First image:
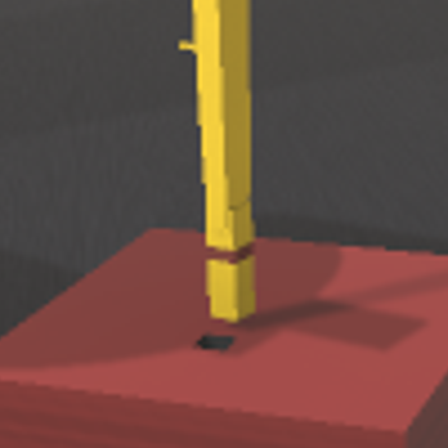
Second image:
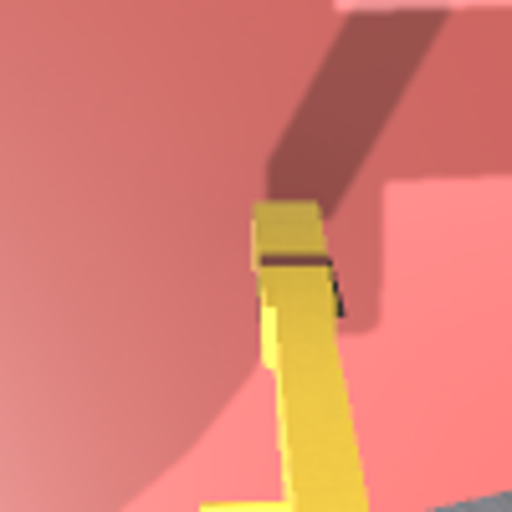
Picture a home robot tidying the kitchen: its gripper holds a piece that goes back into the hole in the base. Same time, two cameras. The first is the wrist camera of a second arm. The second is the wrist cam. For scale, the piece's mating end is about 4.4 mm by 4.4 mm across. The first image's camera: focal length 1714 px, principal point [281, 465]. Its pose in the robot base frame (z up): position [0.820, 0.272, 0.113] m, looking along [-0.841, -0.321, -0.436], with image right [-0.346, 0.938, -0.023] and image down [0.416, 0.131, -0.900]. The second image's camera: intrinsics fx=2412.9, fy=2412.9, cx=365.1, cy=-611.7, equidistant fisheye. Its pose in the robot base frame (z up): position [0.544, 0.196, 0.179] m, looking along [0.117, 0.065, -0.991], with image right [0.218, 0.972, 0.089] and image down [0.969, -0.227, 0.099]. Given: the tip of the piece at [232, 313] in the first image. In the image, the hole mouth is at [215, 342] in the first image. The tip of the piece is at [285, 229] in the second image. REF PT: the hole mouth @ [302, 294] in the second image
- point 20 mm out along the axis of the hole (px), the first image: [209, 198]
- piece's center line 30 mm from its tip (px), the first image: [224, 96]
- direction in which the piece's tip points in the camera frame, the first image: [0.02, 0.90, 0.44]
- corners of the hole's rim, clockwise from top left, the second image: [259, 271], [329, 255], [346, 316], [276, 332]
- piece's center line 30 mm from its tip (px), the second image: [316, 452]
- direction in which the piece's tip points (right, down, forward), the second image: [-0.09, -0.10, 0.99]
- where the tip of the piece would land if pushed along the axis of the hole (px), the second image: [283, 217]
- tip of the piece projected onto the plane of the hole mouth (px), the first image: [233, 326]

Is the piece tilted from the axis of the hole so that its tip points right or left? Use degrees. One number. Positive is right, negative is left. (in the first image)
0.0

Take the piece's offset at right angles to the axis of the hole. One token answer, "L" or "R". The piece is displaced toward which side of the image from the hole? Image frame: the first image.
R

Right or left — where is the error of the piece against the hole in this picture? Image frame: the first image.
Right

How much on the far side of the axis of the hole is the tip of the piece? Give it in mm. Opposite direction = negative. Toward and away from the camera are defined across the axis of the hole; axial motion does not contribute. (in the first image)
5.7

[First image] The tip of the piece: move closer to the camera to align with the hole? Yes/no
yes

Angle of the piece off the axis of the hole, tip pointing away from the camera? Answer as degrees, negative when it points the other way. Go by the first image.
0.0

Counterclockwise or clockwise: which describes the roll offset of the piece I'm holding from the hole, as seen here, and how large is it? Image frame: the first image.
Clockwise, 12.9°.

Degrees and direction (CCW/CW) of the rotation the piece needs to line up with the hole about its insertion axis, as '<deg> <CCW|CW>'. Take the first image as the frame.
12.9 CCW
